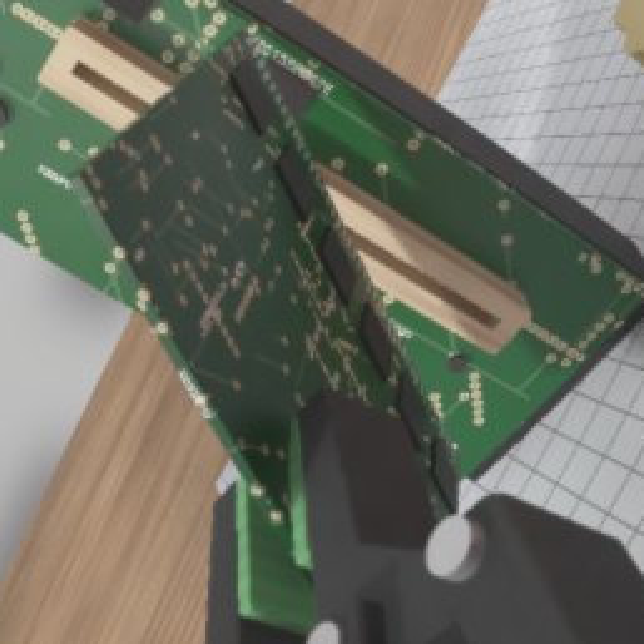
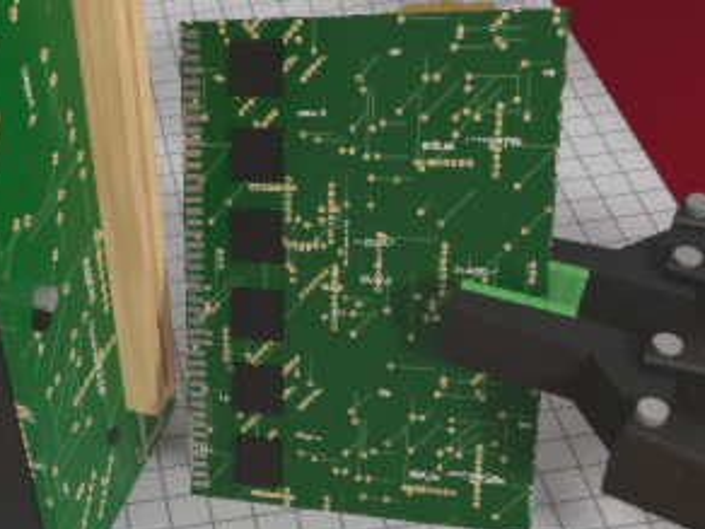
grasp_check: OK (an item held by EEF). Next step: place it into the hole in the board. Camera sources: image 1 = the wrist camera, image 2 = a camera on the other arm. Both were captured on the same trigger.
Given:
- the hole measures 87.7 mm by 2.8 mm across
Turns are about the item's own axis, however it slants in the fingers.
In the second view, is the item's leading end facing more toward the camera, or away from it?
Away

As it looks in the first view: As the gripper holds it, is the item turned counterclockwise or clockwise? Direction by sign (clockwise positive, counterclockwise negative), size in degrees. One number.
29

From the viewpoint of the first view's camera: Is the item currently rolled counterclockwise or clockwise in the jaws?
Clockwise
